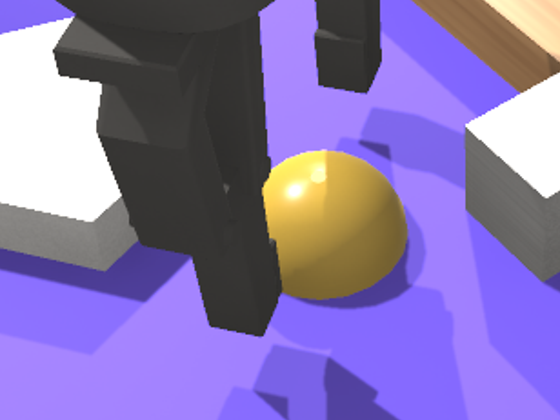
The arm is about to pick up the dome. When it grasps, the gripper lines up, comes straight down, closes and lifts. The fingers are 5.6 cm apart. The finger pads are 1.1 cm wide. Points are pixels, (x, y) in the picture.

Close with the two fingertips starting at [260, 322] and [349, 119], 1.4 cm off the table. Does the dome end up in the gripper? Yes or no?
No
